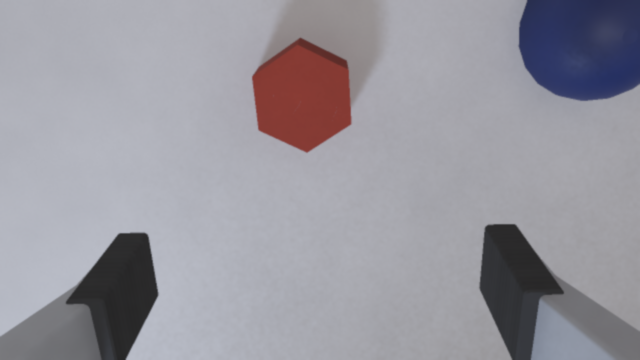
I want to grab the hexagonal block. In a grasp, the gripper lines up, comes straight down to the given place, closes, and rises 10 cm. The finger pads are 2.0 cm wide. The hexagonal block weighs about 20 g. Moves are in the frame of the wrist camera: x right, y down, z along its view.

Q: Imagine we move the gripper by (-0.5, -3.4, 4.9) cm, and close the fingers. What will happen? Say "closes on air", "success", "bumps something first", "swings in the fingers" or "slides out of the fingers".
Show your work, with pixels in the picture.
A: Open fingertips: (180, 161) and (432, 154)
Their height above the table: 1.4 cm
Way in: clear.
The fingers overlap it by 0.6 cm from their tips.
They meet a corner or a slope.
That's too steep for friction to hold.
Answer: slides out of the fingers

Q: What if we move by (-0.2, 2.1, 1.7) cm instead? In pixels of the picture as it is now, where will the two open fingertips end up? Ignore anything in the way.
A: (163, 317) and (460, 312)

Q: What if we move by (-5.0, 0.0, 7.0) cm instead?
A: (90, 240) and (319, 234)

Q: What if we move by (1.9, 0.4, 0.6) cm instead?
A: (218, 274) and (534, 268)

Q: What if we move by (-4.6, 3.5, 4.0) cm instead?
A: (66, 339) and (328, 334)

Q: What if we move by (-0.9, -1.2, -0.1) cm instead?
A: (125, 226) and (453, 218)

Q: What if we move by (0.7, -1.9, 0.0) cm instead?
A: (177, 204) and (504, 196)

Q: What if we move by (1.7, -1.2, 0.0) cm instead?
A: (210, 226) and (538, 218)
